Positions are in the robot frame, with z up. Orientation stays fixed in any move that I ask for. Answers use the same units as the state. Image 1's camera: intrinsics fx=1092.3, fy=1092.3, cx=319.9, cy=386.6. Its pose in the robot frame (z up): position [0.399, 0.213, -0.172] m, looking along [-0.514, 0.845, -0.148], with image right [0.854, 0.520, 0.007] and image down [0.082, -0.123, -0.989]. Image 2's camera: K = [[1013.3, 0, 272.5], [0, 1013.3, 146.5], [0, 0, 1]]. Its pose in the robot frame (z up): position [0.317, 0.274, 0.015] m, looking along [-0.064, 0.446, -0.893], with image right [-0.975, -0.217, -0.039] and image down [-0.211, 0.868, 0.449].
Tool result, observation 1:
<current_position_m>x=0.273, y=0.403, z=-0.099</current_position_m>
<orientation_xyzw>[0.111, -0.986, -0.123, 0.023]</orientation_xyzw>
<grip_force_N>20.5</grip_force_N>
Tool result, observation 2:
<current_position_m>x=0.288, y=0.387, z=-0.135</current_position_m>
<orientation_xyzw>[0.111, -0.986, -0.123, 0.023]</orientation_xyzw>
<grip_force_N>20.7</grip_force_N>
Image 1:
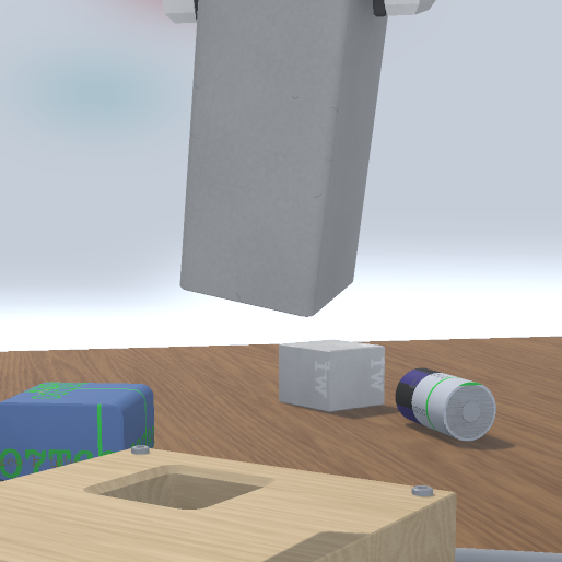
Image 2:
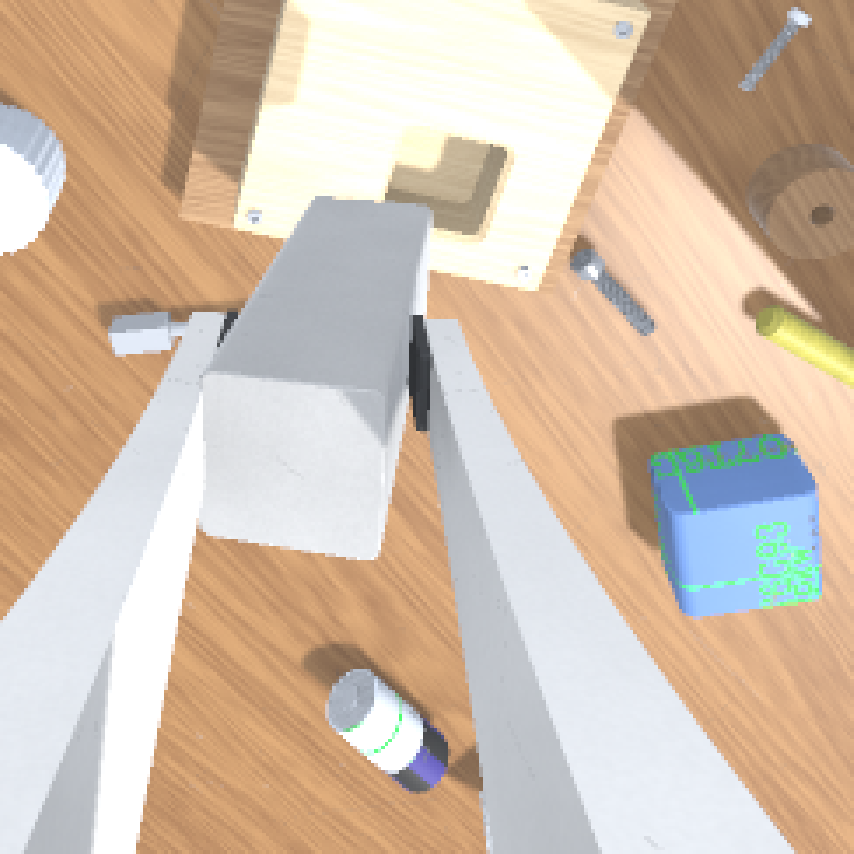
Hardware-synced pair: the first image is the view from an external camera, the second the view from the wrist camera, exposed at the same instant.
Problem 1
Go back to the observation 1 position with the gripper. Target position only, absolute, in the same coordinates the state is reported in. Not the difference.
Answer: x=0.273, y=0.403, z=-0.099
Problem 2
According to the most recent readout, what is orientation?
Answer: [0.111, -0.986, -0.123, 0.023]
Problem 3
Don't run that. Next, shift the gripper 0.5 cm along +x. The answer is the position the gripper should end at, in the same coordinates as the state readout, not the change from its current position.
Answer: x=0.293, y=0.387, z=-0.135
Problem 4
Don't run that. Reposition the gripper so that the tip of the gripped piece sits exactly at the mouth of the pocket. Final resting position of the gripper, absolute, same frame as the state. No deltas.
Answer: x=0.265, y=0.387, z=-0.180
